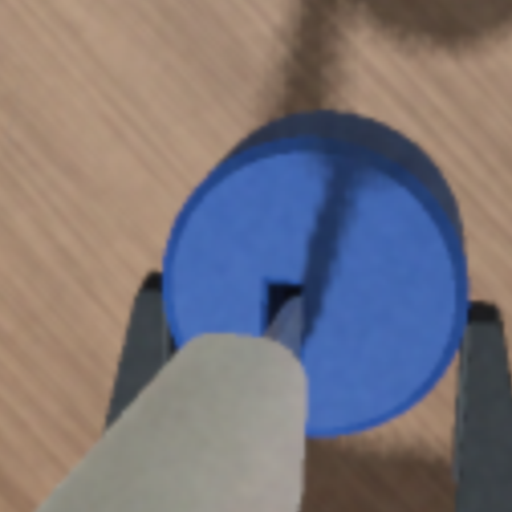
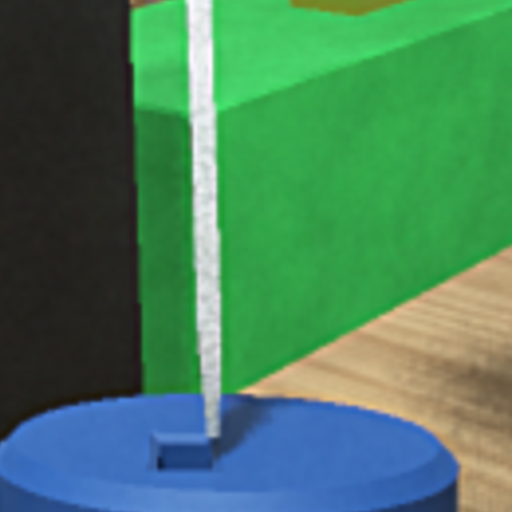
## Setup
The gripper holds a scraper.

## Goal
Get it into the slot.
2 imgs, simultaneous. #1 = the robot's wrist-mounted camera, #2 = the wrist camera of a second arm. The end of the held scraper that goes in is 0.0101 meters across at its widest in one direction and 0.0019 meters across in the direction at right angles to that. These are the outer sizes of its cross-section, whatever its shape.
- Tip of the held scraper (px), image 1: (298, 328)
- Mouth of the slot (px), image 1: (282, 329)
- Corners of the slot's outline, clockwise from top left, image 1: (267, 282), (301, 285), (297, 376), (263, 372)
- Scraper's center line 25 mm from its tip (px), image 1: (270, 375)
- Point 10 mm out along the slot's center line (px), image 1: (274, 350)
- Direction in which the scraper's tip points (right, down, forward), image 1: [0.27, -0.04, 0.96]
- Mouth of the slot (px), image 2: (185, 450)
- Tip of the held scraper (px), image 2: (212, 428)
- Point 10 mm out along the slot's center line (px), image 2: (186, 340)
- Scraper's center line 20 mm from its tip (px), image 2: (204, 204)
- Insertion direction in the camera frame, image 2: [0.00, 0.98, 0.18]
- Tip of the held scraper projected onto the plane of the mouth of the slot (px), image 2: (211, 448)
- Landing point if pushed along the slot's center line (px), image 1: (299, 324)

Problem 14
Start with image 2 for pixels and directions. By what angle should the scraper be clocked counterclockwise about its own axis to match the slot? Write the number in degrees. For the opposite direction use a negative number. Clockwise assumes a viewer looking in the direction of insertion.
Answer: 0

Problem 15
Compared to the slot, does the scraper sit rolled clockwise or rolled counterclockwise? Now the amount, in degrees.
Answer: 0 degrees

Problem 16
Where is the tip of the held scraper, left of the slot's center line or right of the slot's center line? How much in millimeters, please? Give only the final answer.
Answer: 2 mm right

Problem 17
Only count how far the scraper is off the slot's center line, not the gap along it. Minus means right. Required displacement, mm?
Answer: 2 mm

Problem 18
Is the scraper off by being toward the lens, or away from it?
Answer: Away from the lens, 1 mm.

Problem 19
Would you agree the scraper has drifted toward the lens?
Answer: No

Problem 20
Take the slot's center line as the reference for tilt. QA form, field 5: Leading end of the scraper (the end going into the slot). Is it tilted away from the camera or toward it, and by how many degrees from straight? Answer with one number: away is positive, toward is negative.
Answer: -3°

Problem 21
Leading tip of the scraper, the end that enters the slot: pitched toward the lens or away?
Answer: Toward the lens
